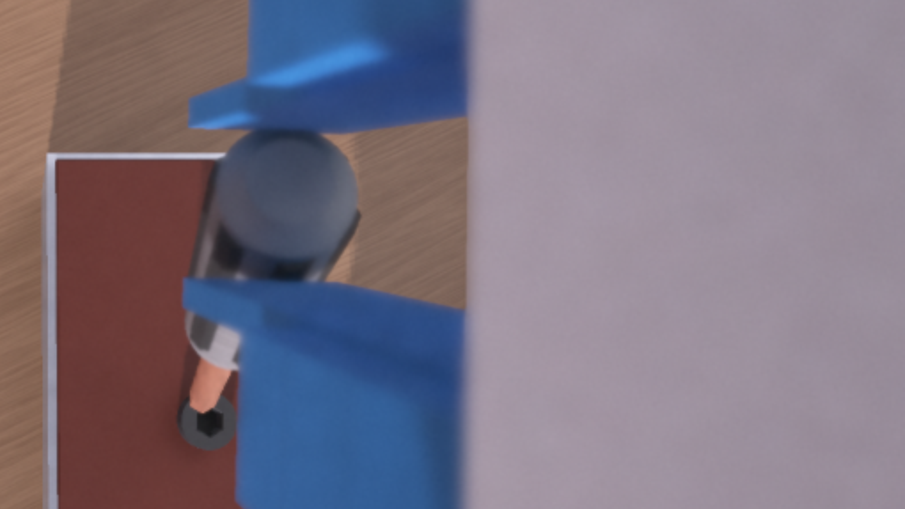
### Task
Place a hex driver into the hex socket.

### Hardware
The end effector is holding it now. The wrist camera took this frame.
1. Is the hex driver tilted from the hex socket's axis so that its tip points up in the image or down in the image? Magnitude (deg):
10° down
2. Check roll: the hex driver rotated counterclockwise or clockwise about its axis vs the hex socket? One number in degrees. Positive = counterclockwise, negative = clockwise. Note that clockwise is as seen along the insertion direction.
-2
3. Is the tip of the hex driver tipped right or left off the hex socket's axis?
right
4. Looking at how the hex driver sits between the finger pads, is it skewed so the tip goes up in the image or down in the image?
down
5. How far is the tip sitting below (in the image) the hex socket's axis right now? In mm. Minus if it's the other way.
-5
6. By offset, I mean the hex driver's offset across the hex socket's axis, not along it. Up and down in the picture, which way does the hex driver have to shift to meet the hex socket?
Down
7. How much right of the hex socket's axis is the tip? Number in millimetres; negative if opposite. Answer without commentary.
-4
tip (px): (201, 399)
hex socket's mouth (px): (209, 421)
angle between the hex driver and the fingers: 21°
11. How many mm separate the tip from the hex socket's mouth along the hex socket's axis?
Unclear from nearly end-on: probably 11 to 40 mm. A look from the side would help.
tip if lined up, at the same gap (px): (220, 423)
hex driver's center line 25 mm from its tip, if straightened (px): (221, 401)
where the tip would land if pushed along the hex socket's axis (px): (192, 398)
